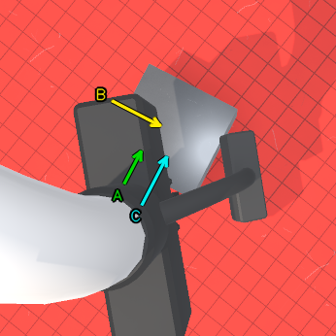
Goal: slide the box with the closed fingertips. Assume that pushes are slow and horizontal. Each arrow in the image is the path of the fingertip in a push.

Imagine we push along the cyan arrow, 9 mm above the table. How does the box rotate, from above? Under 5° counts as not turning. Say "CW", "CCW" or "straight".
straight
